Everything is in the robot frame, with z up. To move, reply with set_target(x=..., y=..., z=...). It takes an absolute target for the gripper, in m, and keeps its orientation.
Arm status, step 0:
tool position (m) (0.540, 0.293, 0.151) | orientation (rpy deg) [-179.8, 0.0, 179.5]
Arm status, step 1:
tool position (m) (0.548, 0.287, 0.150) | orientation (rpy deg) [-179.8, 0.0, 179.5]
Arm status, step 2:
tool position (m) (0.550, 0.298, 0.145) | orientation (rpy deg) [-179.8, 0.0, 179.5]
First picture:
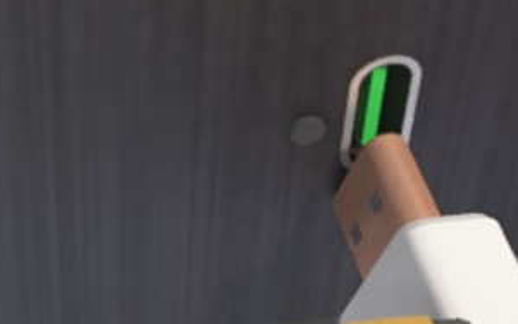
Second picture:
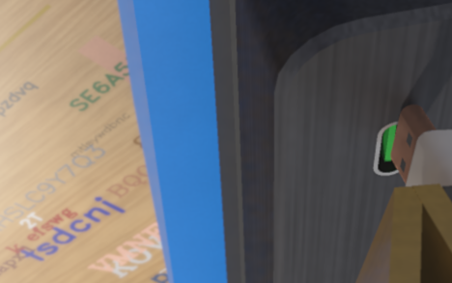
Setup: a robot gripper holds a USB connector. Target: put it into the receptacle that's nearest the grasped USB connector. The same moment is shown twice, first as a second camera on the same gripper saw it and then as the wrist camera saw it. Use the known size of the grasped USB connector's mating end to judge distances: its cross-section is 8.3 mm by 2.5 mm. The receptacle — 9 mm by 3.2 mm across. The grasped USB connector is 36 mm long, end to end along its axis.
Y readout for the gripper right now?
0.298
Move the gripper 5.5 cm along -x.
set_target(x=0.495, y=0.298, z=0.145)
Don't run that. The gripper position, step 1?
(0.548, 0.287, 0.150)
